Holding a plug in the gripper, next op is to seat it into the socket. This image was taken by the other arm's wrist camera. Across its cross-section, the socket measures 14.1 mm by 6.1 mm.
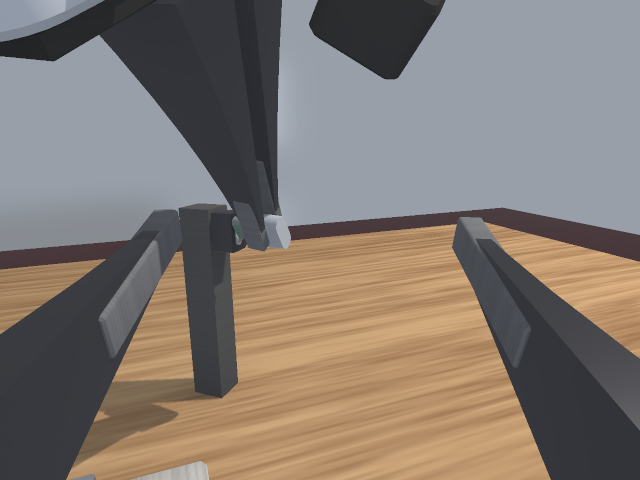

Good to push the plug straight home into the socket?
Not yet. Swing the plug's rear end 3° further from the camera, pivoting on its tip. Roll it 33° clockwise, as seen from its rear end. Shift the plug 2.1 mm toward the bottom of the picture and 4.0 mm further from the camera. Then push it straight in.
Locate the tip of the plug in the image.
[237, 227]
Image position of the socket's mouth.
[238, 231]
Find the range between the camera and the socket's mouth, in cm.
23.4 cm
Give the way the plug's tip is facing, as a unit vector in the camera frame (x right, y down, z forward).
[-0.91, -0.10, 0.40]
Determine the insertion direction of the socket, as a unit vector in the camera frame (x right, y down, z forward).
[-0.93, -0.07, 0.36]
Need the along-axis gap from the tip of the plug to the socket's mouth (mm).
1.7
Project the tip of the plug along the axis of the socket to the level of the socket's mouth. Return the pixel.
[234, 227]
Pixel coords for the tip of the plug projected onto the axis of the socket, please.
[241, 231]
